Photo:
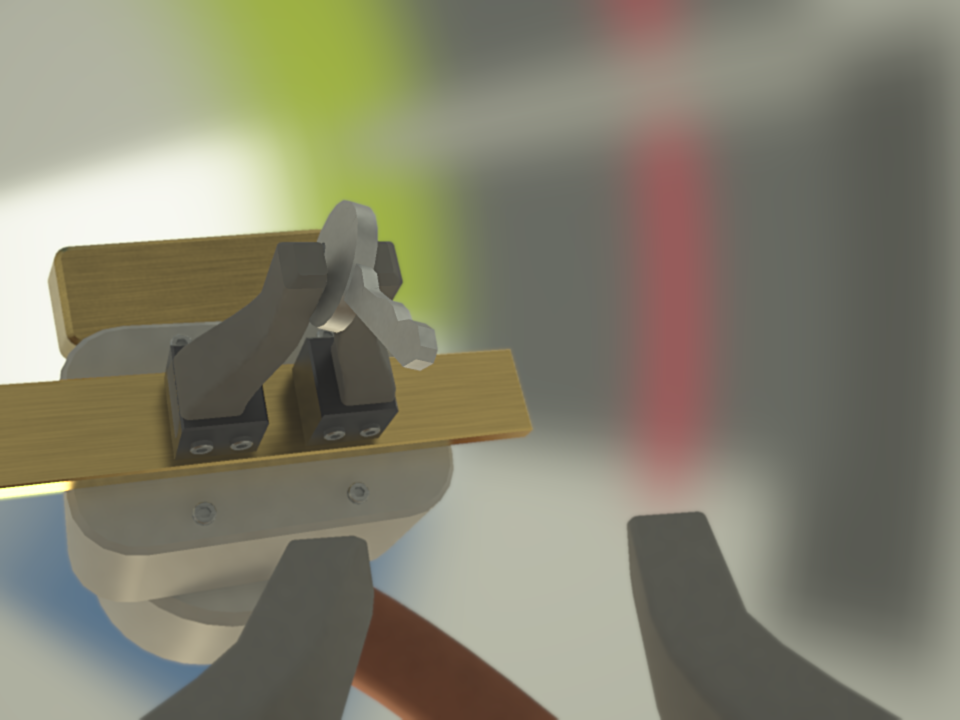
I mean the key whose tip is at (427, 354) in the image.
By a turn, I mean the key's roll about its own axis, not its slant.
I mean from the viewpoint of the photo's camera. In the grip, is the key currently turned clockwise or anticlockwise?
clockwise

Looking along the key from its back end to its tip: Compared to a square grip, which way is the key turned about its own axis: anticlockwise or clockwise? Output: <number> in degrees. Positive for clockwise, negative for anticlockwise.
-16

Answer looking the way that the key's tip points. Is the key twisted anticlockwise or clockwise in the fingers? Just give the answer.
anticlockwise
